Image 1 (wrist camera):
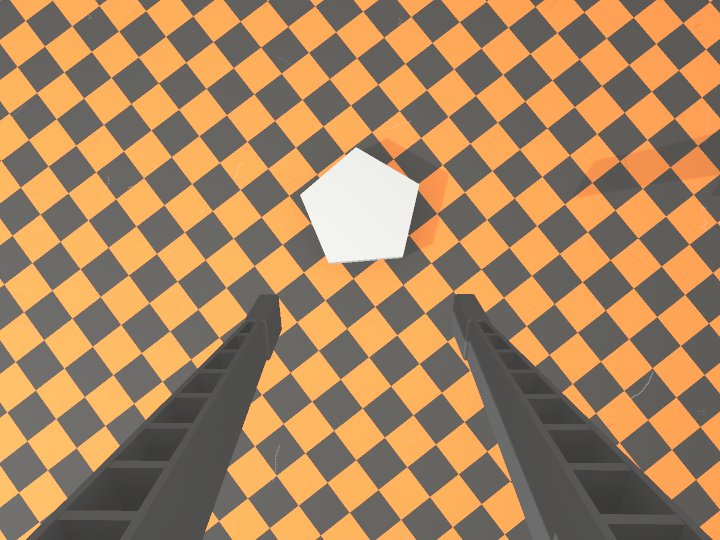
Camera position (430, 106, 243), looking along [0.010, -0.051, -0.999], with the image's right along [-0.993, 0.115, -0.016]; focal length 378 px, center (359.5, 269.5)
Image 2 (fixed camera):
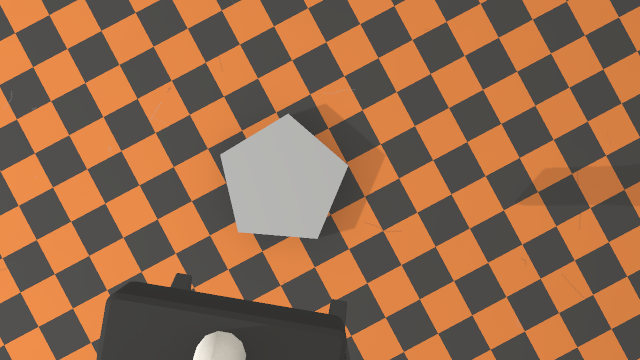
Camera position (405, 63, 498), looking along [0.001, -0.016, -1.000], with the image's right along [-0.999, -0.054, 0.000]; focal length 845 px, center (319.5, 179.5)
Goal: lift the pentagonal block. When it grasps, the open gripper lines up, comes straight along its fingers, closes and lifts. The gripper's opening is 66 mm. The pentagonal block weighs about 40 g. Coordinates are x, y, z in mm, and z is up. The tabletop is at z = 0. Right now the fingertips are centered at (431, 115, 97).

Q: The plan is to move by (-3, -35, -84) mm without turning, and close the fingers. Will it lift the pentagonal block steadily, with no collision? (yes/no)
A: no

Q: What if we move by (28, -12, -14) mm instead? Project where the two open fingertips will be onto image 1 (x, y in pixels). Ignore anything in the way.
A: (219, 289) and (375, 289)

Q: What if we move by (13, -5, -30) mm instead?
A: (266, 300) and (408, 300)
